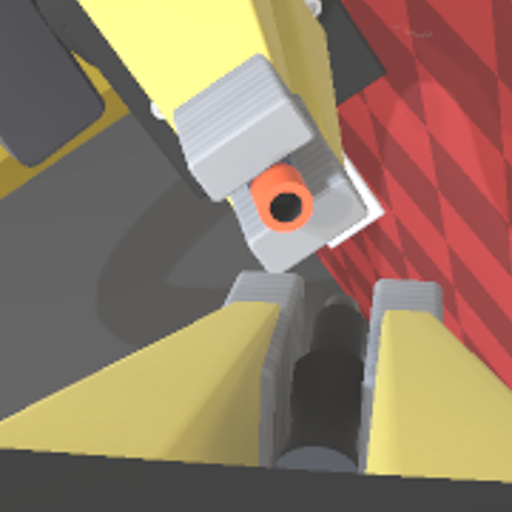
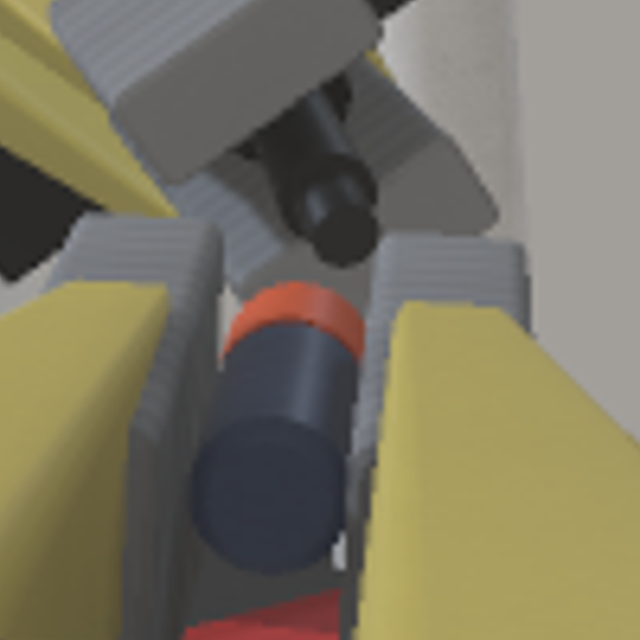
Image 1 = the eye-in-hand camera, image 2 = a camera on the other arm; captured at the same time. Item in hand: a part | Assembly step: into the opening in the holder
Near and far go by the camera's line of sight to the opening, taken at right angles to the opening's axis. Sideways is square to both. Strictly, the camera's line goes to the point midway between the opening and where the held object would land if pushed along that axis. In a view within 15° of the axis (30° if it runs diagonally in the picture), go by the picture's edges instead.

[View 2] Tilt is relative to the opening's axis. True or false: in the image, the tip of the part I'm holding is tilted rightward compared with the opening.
True
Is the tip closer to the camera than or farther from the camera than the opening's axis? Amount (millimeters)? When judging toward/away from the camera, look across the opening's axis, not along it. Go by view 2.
Farther, 0.6 mm
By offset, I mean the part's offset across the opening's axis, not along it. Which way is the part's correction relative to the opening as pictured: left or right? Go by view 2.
Left
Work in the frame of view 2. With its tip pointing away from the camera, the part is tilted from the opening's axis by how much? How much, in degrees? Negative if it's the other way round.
+9
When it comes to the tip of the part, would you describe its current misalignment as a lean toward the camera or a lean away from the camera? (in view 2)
Away
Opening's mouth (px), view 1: (286,207)
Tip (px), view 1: (341,309)
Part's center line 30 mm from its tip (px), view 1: (325,424)
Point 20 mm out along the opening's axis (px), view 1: (317,275)
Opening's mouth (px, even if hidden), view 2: (298,353)
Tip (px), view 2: (346,237)
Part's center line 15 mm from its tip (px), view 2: (299,139)
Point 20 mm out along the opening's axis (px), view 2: (317,256)
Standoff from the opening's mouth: 27.8 mm
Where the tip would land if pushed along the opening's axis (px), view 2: (324,368)
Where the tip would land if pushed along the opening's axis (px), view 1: (296,211)
